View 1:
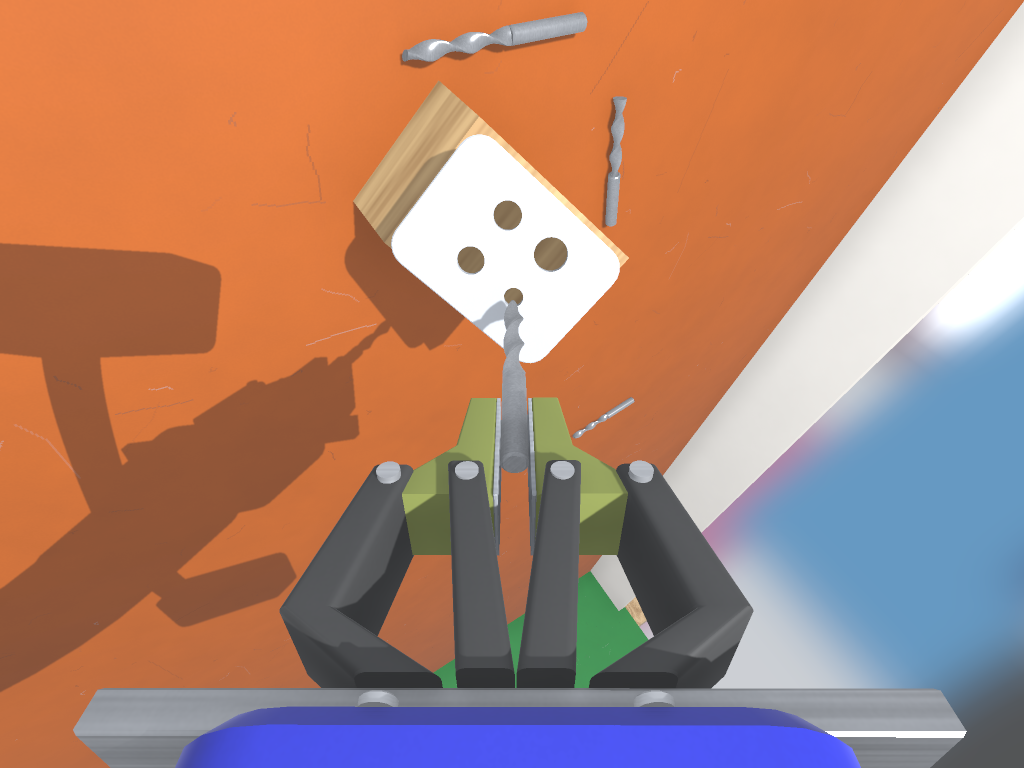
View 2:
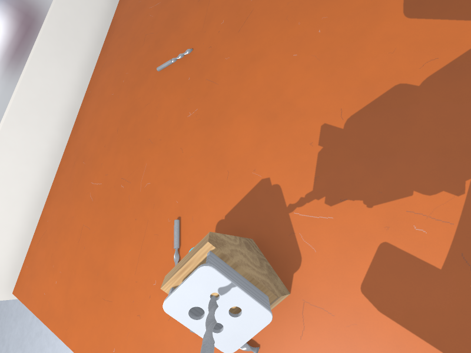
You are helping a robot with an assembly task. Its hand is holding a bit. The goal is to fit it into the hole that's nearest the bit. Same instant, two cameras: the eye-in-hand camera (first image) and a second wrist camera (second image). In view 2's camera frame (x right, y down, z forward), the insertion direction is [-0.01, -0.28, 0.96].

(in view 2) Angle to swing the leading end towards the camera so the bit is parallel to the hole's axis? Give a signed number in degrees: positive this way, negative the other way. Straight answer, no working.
13
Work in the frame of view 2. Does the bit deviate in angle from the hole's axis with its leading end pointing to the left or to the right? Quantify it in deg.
Right, 1 degree
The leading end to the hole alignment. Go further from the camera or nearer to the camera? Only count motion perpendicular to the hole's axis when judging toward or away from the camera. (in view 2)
Further
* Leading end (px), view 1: x=513, y=308
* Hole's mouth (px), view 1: x=513, y=297
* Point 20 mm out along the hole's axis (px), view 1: x=513, y=310
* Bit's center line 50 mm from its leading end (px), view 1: x=514, y=393
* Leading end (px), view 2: x=214, y=300
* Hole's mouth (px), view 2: x=214, y=296
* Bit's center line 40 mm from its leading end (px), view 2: x=208, y=341
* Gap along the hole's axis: 6 mm
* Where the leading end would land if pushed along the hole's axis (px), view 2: x=214, y=293
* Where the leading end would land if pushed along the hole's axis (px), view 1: x=513, y=304
